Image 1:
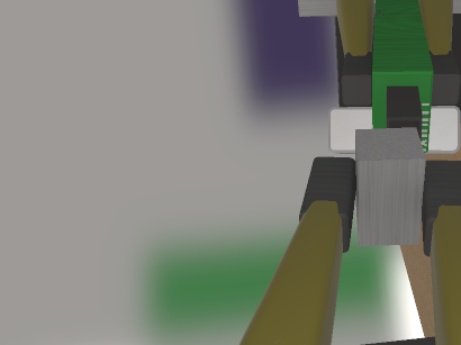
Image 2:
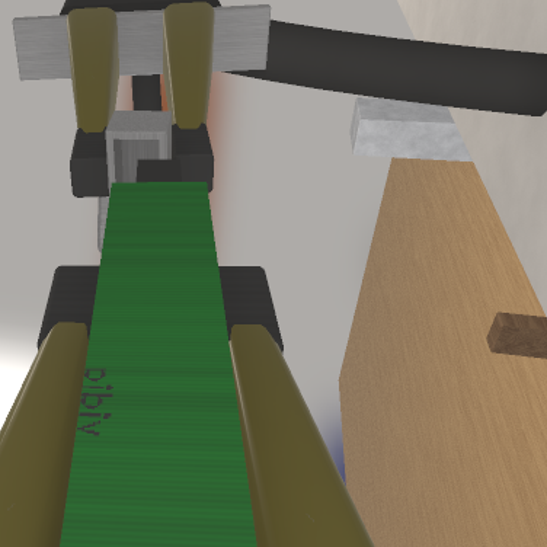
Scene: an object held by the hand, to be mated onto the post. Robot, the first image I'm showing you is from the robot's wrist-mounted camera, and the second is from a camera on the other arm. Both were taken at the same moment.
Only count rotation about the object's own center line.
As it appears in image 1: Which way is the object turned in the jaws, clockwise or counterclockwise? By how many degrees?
0°
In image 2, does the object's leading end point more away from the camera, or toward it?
Toward
